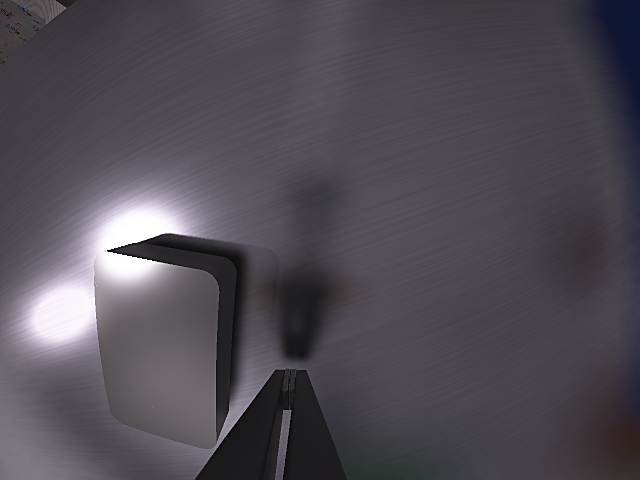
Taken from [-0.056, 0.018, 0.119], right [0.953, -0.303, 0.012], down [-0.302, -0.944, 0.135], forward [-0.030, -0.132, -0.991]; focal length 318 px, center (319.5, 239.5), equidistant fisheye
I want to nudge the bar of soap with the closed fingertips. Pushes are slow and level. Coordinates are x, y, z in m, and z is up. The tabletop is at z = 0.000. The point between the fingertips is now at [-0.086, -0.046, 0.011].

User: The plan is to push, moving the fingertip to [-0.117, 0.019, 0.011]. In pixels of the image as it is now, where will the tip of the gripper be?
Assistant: [159, 245]

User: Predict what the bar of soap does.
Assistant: It slides, and turns counterclockwise by about 35° (seen from above).

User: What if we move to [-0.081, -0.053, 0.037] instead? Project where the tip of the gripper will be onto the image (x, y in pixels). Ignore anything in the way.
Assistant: [309, 431]
